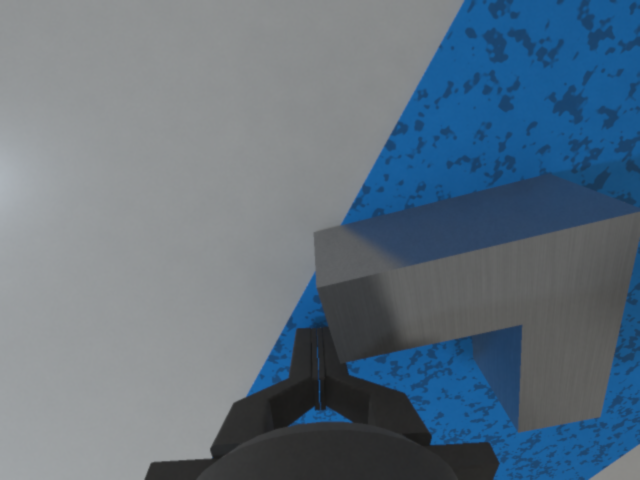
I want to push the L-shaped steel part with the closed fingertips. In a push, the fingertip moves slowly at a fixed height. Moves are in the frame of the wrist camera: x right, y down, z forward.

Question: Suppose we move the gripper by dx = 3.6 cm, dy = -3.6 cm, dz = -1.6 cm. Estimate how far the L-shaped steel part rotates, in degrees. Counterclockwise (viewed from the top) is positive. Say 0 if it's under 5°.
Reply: -29
